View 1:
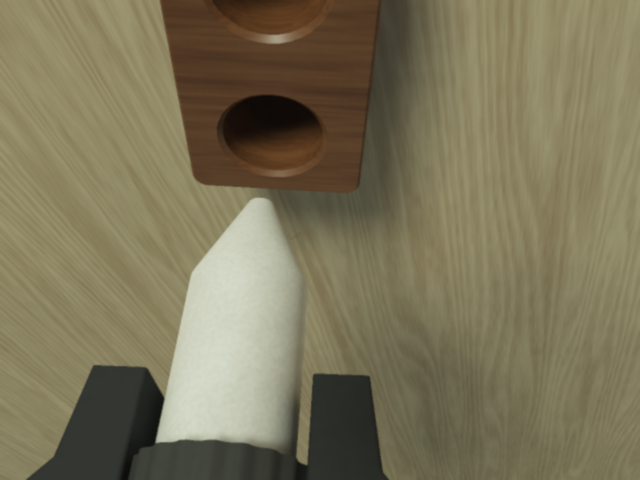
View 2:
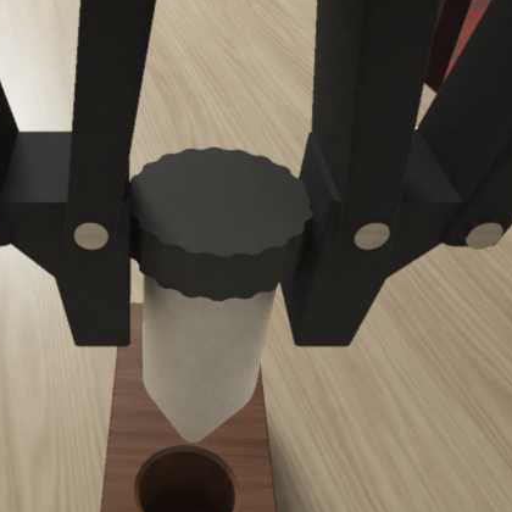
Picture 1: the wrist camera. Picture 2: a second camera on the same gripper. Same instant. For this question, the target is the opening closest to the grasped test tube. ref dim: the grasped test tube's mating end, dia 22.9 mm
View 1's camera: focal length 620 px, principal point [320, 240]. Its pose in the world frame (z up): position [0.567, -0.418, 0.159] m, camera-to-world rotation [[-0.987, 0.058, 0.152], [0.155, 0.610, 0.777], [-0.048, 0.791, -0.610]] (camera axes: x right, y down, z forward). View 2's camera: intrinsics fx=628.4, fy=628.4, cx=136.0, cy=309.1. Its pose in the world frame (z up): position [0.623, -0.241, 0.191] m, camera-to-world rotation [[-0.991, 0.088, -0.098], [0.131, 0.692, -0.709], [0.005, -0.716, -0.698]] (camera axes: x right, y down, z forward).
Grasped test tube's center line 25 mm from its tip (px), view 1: [247, 307]
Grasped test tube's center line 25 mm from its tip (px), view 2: [200, 359]
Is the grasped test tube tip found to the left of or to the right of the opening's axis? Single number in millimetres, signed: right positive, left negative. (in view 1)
-0.4
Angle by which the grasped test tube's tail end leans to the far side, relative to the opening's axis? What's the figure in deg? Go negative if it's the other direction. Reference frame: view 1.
0.9
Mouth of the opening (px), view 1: [272, 138]
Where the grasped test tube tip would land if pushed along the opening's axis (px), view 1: [271, 133]
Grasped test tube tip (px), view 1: [261, 206]
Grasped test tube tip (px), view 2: [192, 431]
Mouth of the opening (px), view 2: [187, 490]
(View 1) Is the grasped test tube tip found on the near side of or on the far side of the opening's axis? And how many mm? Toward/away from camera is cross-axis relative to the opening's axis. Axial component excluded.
1.6 mm to the near side
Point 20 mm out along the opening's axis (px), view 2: [192, 445]
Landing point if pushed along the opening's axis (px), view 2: [186, 484]
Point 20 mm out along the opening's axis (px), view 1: [263, 201]
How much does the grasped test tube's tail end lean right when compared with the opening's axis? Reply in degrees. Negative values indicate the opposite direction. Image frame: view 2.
-0.2
